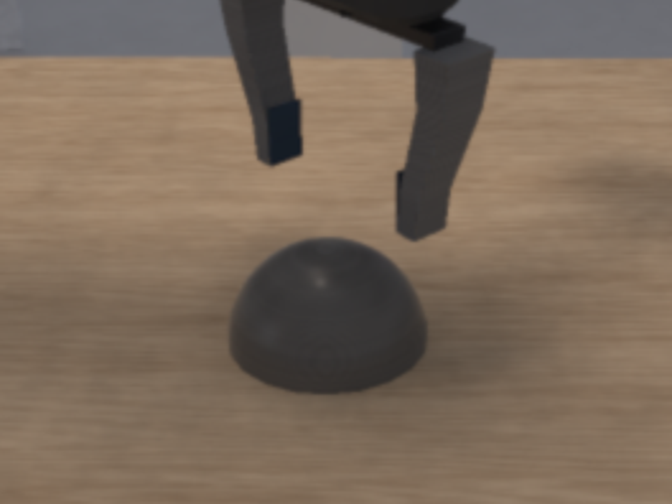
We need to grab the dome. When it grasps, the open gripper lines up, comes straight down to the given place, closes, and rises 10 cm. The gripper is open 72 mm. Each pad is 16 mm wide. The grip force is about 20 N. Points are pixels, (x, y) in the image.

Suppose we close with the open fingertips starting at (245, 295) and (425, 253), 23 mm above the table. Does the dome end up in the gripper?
No
